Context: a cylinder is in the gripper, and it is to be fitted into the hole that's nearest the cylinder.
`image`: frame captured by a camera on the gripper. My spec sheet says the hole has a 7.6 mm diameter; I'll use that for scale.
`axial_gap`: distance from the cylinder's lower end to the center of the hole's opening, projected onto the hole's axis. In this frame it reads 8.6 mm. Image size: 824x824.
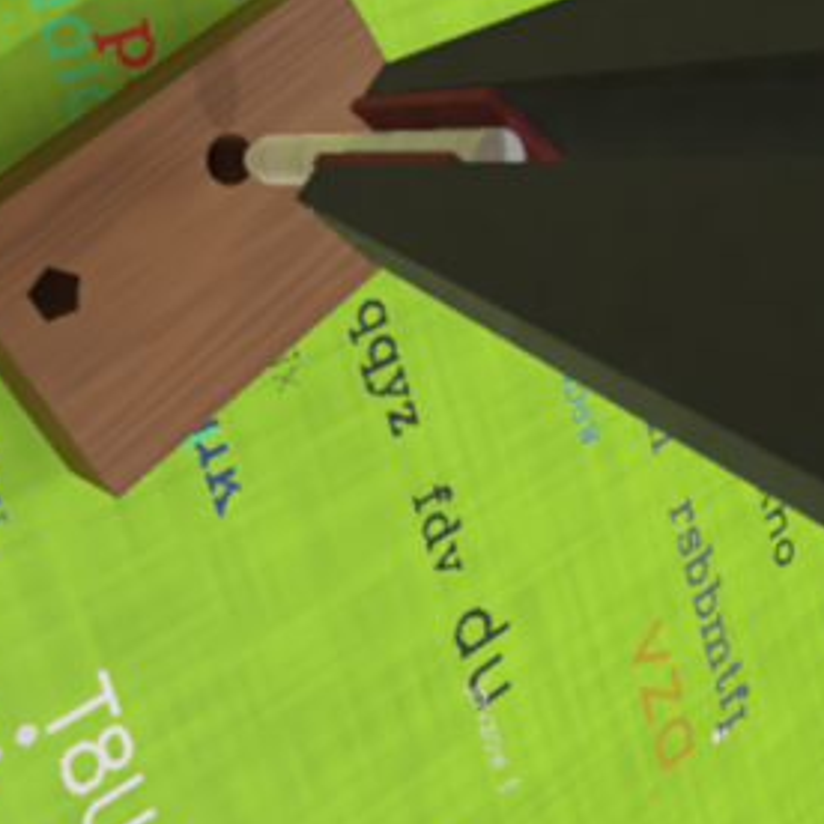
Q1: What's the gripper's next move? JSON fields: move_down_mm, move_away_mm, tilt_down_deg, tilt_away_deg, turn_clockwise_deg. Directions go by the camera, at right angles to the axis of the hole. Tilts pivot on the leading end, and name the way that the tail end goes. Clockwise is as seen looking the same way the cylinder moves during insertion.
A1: {"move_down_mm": 0.0, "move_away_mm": 0.0, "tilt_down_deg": 0, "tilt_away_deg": 0, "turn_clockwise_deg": 0}
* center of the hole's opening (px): [230, 159]
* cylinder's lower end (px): [258, 159]
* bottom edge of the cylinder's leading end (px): [258, 174]
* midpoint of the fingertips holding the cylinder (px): [367, 161]
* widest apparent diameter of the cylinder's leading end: 30 px
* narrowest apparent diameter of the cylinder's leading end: 27 px
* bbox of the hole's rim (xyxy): [205, 132, 254, 186]
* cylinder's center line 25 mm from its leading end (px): [353, 159]
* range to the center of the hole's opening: 18.9 cm
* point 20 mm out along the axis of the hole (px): [299, 159]
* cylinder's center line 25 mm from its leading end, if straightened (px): [353, 159]
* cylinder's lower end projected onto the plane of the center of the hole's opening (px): [230, 159]
